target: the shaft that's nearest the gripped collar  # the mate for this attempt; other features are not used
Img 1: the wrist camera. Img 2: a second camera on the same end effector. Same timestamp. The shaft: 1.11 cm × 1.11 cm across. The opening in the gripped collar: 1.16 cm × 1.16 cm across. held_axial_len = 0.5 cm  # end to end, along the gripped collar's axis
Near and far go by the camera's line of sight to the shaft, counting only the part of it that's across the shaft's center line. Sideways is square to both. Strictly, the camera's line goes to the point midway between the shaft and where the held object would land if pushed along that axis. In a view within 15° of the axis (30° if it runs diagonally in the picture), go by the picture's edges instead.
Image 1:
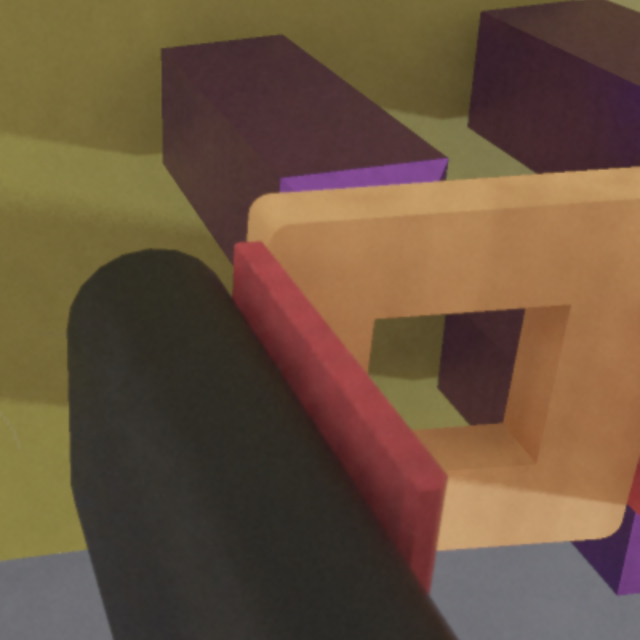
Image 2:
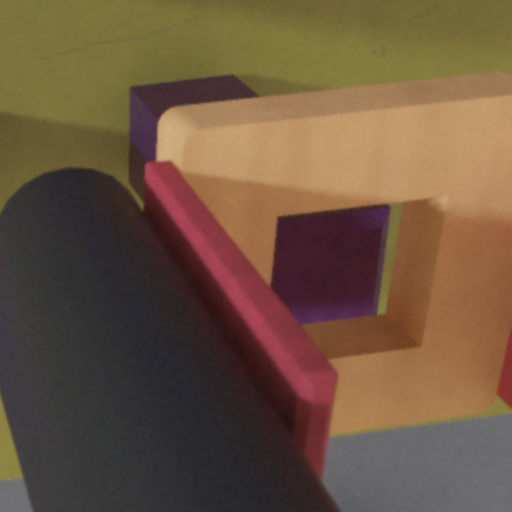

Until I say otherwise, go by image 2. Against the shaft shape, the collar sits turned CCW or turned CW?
CW
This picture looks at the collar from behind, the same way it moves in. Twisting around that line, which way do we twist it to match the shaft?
Counterclockwise.
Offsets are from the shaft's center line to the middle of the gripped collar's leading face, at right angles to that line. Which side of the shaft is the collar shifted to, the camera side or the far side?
The camera side, 6.1 mm.
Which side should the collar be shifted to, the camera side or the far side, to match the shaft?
The far side, 6.1 mm.
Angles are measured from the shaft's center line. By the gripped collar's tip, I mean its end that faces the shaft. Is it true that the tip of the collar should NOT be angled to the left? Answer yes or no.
yes
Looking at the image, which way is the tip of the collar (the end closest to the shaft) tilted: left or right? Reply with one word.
left
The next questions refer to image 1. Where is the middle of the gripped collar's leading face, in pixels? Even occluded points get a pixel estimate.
[428, 355]
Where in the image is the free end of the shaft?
[365, 252]
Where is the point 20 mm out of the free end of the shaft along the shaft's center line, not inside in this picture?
[526, 420]
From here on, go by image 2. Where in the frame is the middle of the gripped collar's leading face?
[318, 253]
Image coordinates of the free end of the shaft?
[320, 285]
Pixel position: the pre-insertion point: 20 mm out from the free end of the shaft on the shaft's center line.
[471, 453]
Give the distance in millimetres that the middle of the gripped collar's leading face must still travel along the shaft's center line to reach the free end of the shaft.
4.5 mm
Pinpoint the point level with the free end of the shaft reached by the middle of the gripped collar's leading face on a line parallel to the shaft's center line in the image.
[291, 225]
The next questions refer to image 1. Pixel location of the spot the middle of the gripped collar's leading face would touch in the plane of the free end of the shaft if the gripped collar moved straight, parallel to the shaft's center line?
[398, 322]
